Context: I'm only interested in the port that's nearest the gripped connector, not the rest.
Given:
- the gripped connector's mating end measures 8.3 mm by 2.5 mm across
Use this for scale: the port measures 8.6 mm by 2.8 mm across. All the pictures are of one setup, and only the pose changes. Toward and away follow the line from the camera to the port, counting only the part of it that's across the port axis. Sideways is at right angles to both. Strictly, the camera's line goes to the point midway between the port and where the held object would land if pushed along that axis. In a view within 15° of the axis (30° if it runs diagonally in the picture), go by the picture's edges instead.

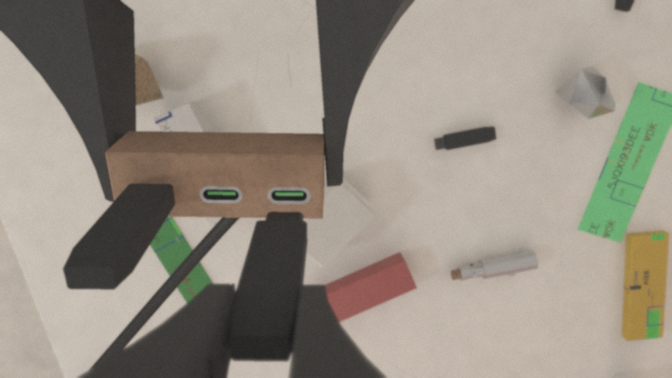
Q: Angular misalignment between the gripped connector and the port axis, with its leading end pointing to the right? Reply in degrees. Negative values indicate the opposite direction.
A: 0.0
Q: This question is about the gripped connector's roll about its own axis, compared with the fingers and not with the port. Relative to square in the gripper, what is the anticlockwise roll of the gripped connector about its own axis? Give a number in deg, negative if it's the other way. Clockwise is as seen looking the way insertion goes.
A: 0.0
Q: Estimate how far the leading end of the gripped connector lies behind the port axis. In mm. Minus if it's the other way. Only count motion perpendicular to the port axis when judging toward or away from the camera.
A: 0.0
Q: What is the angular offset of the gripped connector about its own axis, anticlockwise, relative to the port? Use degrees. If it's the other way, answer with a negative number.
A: 0.0
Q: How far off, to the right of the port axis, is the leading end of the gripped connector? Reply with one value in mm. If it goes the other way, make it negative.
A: 0.0
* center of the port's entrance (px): x=289, y=195

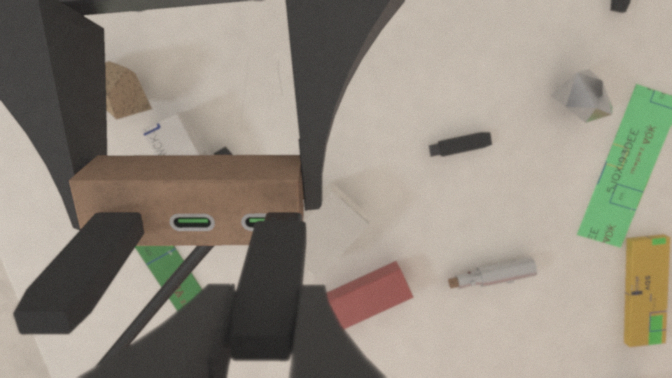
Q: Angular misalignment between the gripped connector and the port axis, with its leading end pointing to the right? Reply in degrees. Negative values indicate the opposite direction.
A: -0.2
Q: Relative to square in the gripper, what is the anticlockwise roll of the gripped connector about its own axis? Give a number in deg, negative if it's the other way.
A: 0.0
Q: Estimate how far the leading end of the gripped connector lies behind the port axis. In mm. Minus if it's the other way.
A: -3.9
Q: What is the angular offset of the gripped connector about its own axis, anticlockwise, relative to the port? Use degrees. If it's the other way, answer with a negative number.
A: -0.9
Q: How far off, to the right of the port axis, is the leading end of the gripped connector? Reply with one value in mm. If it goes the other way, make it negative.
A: 4.1
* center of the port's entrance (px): x=263, y=222

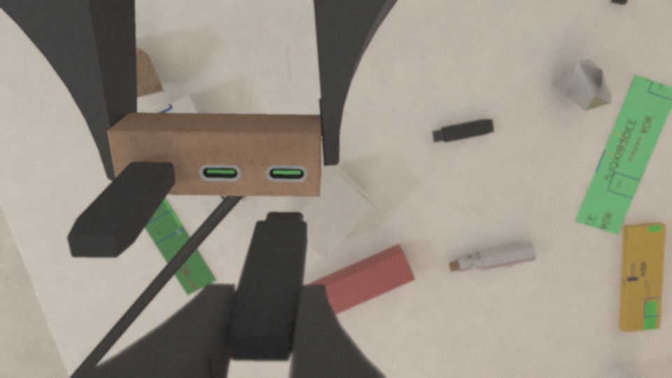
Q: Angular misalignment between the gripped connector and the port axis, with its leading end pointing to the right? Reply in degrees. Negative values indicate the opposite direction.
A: 0.0
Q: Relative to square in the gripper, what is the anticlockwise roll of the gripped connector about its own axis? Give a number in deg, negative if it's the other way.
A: 0.0
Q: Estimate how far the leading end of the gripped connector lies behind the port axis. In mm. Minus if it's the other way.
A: 3.3
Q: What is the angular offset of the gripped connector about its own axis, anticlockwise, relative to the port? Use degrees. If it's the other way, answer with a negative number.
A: -0.1
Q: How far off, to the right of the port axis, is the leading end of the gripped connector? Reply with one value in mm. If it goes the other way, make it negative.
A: 1.6
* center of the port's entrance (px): x=286, y=173

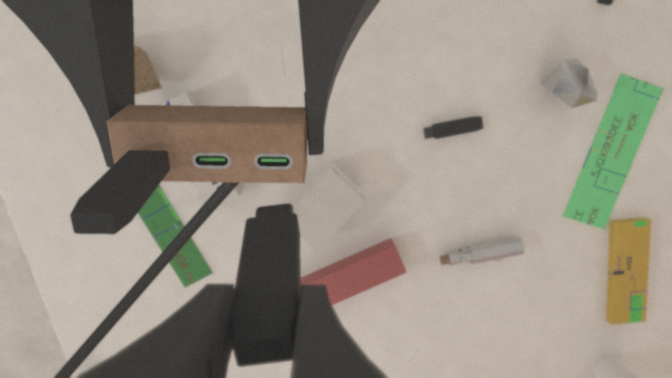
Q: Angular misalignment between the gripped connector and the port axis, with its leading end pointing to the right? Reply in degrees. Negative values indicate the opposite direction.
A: -4.6
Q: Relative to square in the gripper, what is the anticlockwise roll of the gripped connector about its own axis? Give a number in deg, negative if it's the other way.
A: 6.4
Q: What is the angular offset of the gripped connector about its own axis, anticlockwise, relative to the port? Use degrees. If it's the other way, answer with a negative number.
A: 6.6
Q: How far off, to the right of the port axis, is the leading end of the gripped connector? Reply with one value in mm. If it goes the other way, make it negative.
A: 3.2
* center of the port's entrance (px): x=273, y=161

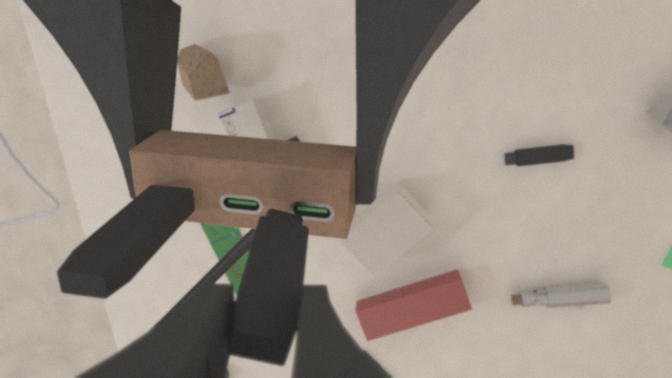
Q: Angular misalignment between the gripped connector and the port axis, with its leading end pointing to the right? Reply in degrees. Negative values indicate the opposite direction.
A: -8.6
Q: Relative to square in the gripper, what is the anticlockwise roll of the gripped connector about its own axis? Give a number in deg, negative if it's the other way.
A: -14.9
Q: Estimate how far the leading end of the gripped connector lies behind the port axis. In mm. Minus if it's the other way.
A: 3.0
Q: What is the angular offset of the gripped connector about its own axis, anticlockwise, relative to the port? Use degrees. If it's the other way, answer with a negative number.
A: -13.9
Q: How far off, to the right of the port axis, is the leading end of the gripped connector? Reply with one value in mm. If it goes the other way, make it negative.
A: -4.8
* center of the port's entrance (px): x=311, y=211

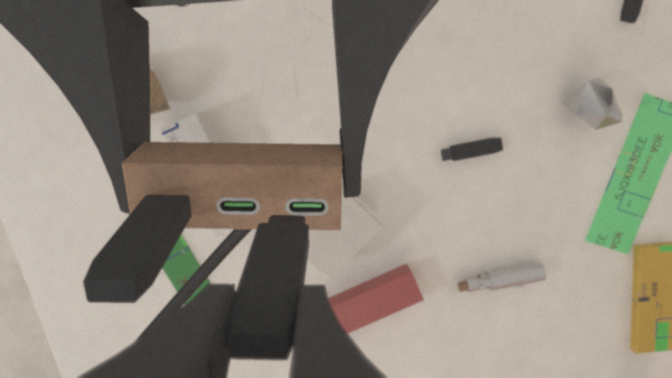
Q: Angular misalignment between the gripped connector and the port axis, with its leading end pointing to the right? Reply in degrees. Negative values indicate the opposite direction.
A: 0.9
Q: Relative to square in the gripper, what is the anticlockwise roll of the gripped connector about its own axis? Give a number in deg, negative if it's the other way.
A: 0.0
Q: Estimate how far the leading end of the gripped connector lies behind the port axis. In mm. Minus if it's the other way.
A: -0.1
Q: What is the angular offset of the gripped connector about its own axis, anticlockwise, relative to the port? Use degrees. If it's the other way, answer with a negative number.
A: 0.0
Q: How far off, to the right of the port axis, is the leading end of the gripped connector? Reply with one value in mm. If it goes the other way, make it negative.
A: -4.0
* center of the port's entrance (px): x=307, y=206
